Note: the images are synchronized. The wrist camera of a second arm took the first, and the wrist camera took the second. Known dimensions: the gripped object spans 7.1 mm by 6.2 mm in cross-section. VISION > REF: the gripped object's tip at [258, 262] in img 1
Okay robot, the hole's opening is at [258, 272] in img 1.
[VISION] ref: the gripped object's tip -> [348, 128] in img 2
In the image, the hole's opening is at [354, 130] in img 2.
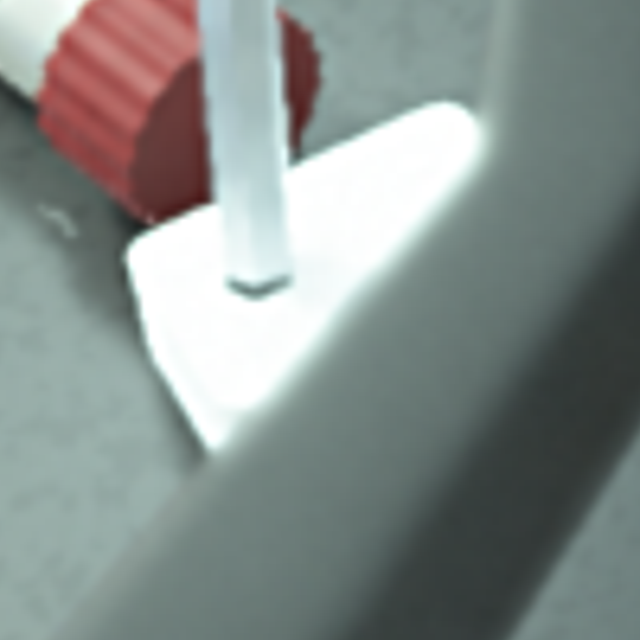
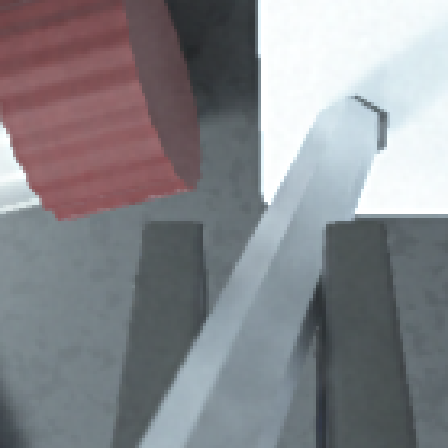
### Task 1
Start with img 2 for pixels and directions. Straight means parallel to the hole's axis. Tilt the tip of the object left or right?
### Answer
Left
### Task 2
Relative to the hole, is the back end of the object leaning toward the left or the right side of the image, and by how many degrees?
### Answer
Toward the left side, 6 degrees
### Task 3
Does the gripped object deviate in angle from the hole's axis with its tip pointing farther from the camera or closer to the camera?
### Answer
Farther
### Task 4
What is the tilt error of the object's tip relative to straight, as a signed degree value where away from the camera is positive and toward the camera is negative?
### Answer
+6°
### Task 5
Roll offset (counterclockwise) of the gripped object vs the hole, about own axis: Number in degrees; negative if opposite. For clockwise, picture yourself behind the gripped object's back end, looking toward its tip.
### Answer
-1
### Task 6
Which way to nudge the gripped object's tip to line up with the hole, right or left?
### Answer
Right
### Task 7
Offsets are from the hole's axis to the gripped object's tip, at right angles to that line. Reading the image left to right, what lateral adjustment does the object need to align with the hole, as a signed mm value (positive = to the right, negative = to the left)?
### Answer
+0.6 mm
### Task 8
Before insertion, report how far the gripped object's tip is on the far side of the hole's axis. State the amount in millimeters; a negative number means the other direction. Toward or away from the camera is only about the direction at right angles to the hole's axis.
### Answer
-0.4
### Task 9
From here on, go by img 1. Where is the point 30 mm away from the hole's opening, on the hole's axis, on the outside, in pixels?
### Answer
[215, 49]
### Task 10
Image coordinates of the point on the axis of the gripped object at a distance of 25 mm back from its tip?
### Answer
[240, 50]
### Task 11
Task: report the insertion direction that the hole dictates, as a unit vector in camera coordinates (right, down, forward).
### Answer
[0.00, 0.75, 0.66]
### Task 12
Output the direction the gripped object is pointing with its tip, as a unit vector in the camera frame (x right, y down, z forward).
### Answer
[-0.04, 0.84, 0.55]
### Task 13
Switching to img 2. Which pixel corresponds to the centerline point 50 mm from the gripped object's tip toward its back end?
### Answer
[273, 303]
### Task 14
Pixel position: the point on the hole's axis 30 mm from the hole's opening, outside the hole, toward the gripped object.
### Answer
[352, 256]
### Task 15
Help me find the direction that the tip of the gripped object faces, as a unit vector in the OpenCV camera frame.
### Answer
[0.16, -0.40, 0.90]
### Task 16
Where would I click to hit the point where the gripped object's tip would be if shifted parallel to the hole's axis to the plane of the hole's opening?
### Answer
[348, 126]
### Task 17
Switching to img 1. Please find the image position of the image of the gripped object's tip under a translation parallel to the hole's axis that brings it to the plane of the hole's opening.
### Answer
[259, 266]
